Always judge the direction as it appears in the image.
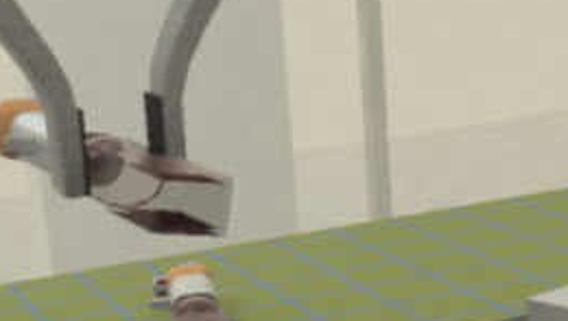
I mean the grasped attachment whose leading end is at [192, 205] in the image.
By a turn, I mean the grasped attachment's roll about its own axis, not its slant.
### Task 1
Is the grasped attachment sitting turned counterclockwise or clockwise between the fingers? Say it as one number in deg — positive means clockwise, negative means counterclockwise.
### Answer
13
